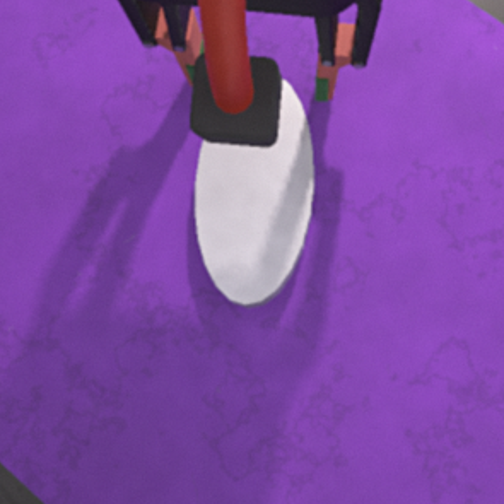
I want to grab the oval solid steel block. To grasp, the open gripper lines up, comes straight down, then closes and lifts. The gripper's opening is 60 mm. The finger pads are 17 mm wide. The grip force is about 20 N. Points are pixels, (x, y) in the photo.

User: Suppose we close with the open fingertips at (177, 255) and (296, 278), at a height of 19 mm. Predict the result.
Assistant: The fingers miss it, and close on air.
